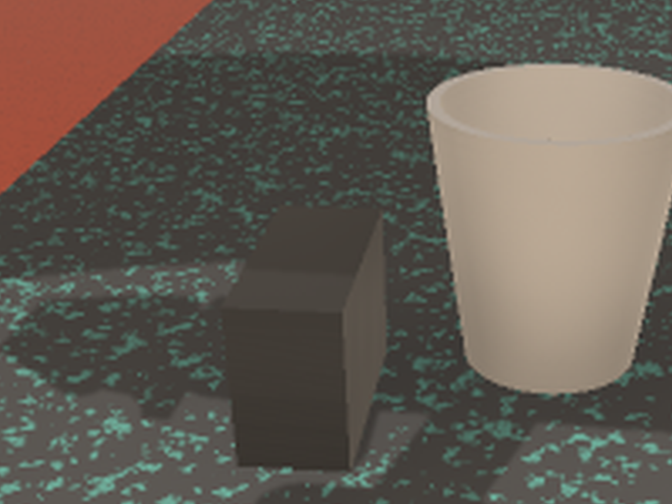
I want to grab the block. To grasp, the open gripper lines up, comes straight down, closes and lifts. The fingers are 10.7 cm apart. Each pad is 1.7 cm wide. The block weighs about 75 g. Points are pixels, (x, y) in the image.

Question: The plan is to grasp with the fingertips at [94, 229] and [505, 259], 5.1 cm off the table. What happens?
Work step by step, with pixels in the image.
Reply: Way in: clear.
Between the pads: nothing. They close 0.5 cm short of it.
Answer: The fingers miss it, and close on air.
